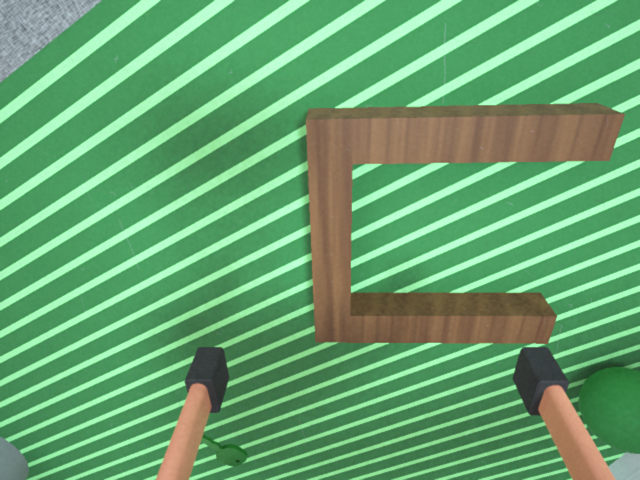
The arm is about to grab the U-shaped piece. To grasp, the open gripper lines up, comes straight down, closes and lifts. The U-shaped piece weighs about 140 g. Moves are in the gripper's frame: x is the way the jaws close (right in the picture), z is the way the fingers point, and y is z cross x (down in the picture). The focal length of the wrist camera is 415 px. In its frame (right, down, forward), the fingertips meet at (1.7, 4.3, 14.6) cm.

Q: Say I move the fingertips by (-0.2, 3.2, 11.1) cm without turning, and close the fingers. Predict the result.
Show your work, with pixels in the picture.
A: Open fingertips: (271, 266) and (434, 265)
Their height above the table: 1.7 cm
Way in: clear.
The fingers overlap it by 0.8 cm from their tips.
Width at the pads: 2.3 cm
Once gripped, the pads press on it head-on.
Weight: about 140 g
Center of mass: (412, 237), 5.2 cm horizontally from the middle of where it's gripped
The pads can hold that.
Answer: It's held firmly, and lifts cleanly.

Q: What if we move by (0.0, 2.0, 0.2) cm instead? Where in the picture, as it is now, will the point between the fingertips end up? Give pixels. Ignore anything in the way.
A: (367, 397)

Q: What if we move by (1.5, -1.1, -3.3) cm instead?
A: (436, 427)

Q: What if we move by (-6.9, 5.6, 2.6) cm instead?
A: (219, 405)
